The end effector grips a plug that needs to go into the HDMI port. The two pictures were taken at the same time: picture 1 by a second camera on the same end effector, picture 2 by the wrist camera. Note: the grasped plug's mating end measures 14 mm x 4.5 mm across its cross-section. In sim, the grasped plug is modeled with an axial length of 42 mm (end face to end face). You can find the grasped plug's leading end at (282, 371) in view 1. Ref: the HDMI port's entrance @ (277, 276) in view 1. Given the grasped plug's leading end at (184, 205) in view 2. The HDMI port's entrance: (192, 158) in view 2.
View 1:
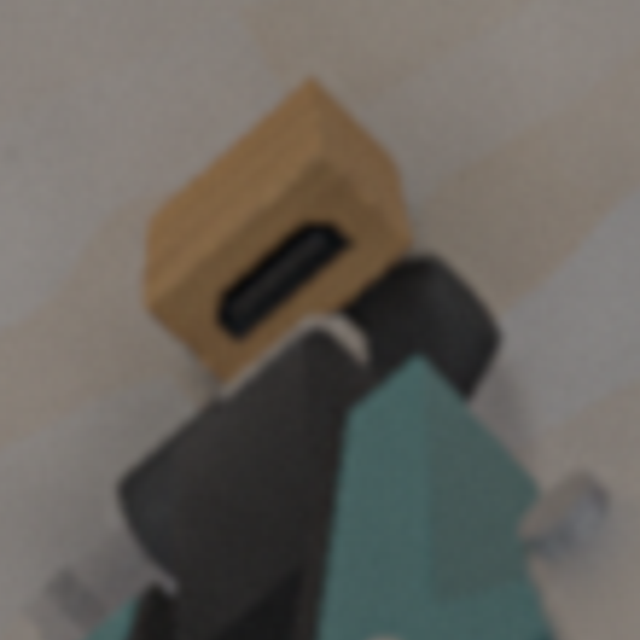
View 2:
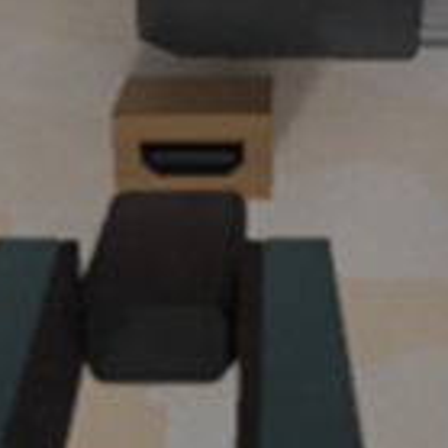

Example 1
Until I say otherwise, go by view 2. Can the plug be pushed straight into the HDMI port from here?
Yes. It's lined up and straight, so slide it straight in.
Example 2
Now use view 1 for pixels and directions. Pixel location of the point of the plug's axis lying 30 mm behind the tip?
(292, 551)
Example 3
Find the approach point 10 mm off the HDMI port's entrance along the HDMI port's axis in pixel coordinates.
(280, 321)
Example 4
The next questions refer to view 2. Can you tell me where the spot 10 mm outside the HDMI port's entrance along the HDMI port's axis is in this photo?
(188, 180)
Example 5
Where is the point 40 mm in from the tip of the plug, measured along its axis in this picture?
(158, 337)
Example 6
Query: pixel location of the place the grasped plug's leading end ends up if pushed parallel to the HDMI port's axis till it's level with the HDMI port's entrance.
(193, 158)
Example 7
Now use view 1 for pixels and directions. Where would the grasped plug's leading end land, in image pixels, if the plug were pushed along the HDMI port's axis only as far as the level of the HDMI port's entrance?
(276, 277)
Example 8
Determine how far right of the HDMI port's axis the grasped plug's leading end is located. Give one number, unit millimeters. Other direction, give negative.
-0.1
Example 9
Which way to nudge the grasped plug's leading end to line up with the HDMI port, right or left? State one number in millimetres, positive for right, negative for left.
0.1
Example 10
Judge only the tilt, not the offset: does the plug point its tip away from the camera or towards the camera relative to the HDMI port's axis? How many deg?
0.0 degrees
